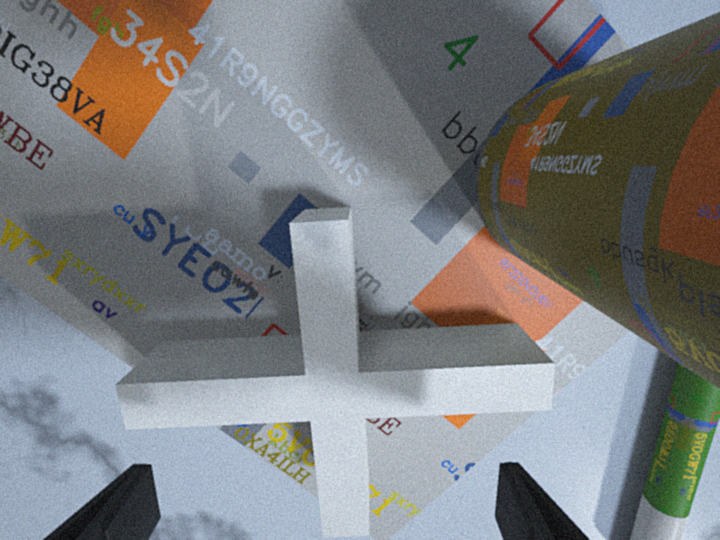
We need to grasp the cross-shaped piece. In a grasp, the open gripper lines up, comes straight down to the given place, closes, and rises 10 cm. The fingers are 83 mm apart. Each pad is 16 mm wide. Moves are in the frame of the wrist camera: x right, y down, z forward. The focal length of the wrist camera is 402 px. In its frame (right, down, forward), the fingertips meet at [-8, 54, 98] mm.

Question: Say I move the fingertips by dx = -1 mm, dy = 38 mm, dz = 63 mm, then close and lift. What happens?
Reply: It's held firmly, and lifts cleanly.
